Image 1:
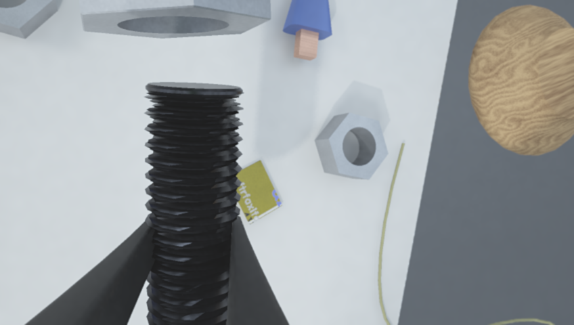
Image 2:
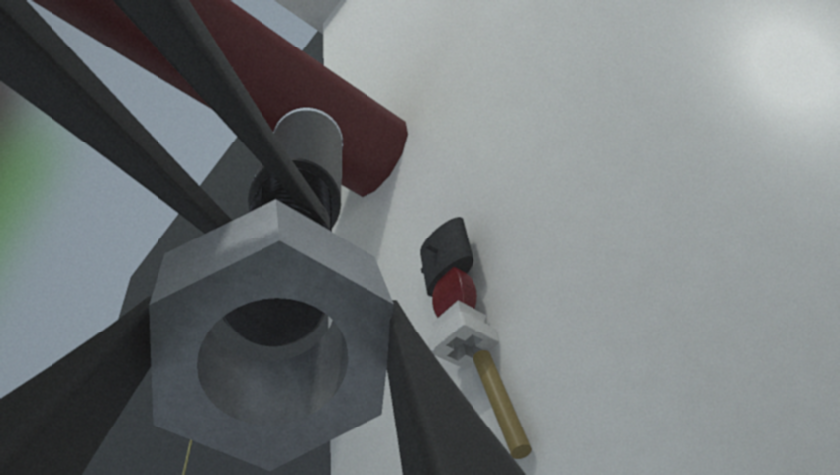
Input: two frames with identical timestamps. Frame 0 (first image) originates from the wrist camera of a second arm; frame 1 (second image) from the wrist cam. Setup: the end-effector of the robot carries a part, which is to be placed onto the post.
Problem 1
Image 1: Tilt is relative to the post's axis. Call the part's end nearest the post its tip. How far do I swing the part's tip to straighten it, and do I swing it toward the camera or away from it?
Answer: 5°, away from the camera
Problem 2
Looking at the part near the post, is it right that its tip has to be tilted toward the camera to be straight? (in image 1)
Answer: No
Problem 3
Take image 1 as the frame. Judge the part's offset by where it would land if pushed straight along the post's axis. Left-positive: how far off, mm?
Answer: 4.7 mm
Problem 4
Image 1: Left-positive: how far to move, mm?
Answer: -4.7 mm
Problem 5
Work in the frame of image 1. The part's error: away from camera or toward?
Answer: Toward the camera.
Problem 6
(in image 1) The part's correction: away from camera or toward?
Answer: Away from the camera.
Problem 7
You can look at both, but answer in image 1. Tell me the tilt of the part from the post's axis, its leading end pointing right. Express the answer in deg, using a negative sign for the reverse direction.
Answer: 4
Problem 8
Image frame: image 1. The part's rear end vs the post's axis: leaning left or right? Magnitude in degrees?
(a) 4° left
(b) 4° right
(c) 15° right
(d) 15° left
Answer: a
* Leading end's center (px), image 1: x=174, y=25
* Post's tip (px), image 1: x=195, y=85
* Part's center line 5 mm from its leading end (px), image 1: x=173, y=3
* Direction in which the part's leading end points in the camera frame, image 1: [0.04, 0.99, 0.14]
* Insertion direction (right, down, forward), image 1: [-0.06, 0.98, 0.21]
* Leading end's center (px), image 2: x=271, y=307
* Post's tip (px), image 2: x=273, y=301
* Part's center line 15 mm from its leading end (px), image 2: x=273, y=347
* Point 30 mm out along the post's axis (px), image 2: x=255, y=379
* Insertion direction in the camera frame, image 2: [-0.11, -0.36, 0.93]
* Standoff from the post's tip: 13.3 mm
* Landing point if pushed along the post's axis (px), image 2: x=278, y=278
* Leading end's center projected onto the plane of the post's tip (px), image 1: x=174, y=85
